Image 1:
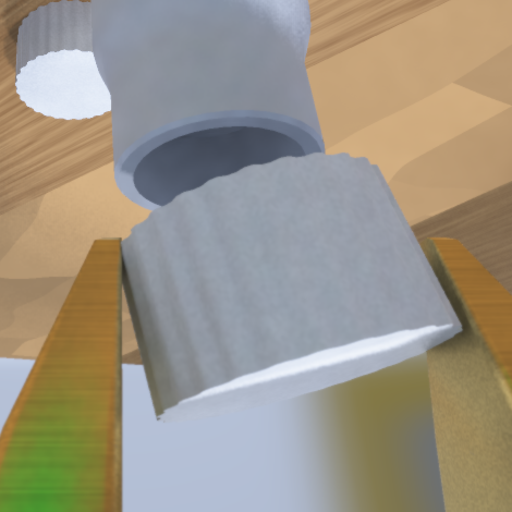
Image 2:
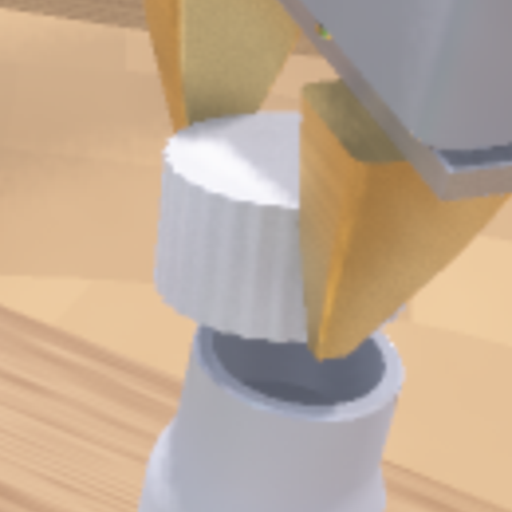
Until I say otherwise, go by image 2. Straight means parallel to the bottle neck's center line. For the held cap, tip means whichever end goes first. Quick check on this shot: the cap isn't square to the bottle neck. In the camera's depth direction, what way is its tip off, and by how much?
Toward the camera, 9°
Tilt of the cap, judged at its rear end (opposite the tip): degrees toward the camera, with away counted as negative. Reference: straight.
-9°
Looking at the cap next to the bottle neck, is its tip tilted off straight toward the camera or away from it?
Its tip is tilted off toward the camera.
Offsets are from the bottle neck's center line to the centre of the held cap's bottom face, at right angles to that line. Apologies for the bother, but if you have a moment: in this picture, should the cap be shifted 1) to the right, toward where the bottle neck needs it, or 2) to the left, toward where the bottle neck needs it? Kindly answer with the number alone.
1
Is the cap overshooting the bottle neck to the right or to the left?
left
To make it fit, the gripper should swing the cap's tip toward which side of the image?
Left
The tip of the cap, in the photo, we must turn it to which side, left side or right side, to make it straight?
left
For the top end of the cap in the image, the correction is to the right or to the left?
right
